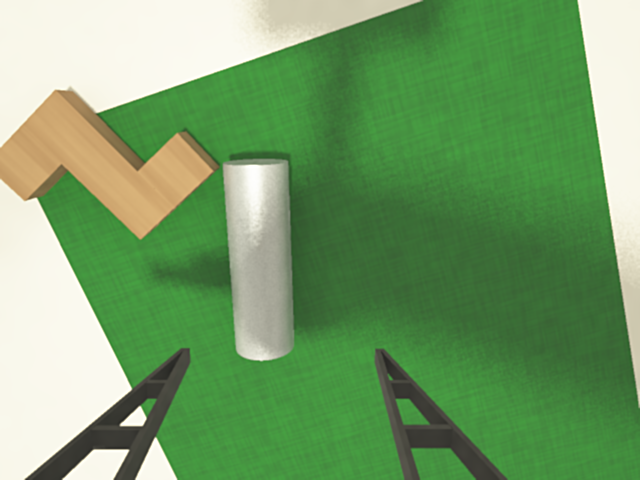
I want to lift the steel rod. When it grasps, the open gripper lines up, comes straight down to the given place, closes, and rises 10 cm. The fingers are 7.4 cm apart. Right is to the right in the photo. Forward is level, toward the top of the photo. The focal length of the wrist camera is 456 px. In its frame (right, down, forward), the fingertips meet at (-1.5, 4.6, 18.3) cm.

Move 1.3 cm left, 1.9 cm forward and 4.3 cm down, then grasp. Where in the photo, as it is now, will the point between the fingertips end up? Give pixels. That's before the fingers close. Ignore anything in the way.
(259, 275)

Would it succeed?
No

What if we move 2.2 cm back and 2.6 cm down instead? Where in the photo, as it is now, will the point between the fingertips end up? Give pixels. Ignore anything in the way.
(287, 369)

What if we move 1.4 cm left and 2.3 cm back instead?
(250, 405)

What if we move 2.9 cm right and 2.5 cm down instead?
(350, 326)

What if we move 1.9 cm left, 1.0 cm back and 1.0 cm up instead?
(232, 391)

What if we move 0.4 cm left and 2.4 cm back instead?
(275, 406)

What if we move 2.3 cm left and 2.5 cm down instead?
(236, 327)

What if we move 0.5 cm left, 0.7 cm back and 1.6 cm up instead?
(267, 395)
